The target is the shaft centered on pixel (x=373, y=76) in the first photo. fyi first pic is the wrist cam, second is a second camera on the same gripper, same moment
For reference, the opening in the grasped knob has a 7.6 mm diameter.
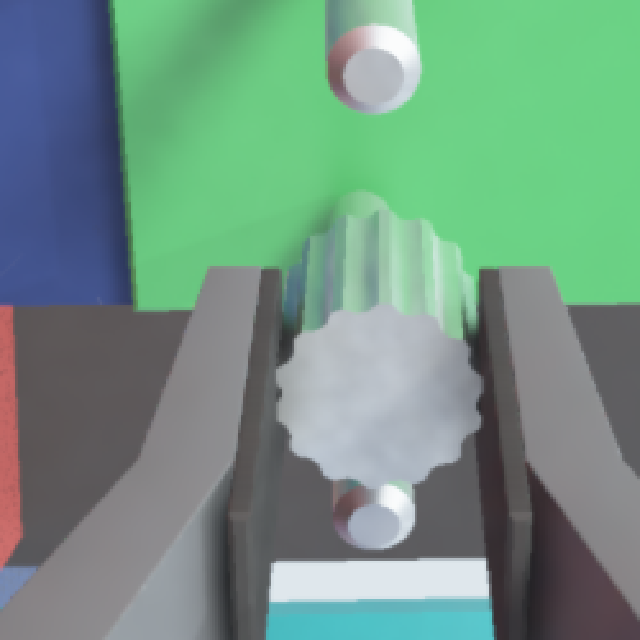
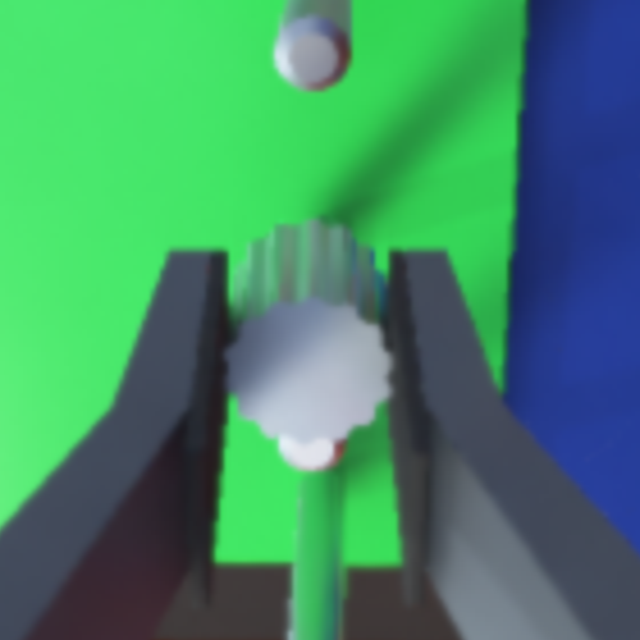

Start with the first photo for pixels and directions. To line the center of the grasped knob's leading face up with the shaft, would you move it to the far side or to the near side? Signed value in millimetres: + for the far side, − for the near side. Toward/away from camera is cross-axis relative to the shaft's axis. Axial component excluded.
-19

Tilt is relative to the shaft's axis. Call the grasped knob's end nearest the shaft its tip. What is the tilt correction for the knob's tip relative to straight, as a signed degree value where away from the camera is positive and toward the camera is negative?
-3°

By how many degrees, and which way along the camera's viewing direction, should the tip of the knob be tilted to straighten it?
3° toward the camera
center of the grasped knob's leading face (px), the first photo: (379, 296)
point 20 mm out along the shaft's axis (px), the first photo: (382, 191)
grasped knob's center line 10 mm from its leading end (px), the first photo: (379, 354)
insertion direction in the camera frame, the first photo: [-0.03, -0.50, 0.87]
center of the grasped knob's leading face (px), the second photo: (308, 288)
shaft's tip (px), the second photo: (312, 448)
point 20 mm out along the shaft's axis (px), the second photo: (306, 556)
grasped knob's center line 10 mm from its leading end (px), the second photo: (308, 336)
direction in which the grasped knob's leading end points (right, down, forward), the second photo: [0.00, -0.45, 0.89]
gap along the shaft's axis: 1 mm
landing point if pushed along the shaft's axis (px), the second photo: (308, 286)
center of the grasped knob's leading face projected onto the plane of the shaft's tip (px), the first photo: (378, 293)
